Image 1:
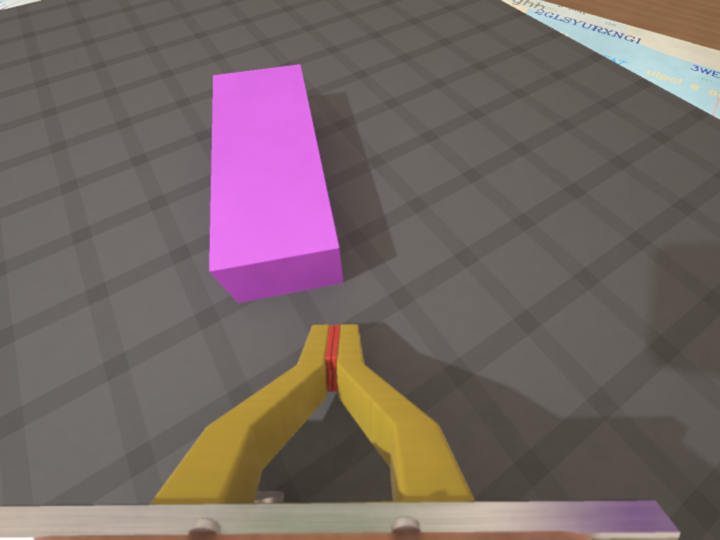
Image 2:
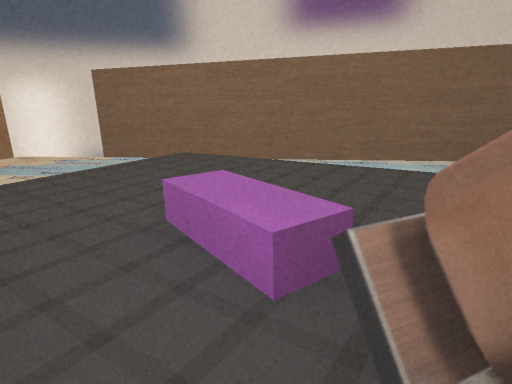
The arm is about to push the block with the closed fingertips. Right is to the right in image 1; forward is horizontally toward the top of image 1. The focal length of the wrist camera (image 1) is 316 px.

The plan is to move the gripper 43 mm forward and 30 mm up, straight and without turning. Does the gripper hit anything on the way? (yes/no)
yes
